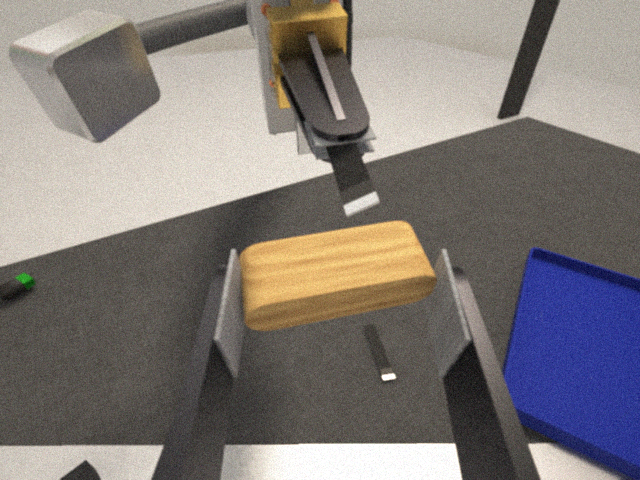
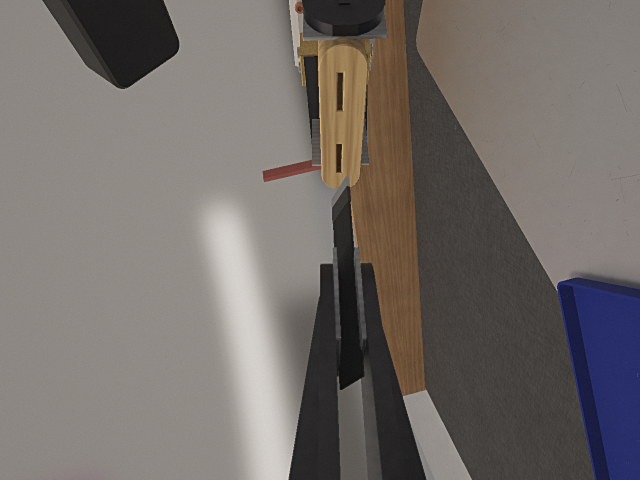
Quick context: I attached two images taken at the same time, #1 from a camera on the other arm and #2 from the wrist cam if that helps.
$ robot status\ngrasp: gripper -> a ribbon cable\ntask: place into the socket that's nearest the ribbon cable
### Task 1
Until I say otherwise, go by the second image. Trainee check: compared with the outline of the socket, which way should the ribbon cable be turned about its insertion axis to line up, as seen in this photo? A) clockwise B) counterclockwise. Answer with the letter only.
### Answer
B
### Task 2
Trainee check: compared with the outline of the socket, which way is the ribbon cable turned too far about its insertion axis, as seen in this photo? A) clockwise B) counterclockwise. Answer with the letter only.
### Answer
A
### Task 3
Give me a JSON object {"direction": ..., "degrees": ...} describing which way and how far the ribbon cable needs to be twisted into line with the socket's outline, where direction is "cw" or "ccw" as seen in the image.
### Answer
{"direction": "ccw", "degrees": 24}
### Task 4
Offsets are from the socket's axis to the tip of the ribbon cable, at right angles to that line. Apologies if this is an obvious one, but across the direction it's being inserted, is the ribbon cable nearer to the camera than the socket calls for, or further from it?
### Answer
further
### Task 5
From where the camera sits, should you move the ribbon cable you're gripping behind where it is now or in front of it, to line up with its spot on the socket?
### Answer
In front
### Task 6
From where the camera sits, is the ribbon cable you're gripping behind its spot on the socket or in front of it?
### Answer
Behind
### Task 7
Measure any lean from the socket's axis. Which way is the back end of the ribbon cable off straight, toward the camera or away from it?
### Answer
Away from the camera, by 2°.
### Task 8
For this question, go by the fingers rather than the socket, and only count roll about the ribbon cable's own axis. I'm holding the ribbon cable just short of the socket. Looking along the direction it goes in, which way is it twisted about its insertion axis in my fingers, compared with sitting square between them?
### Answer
Clockwise
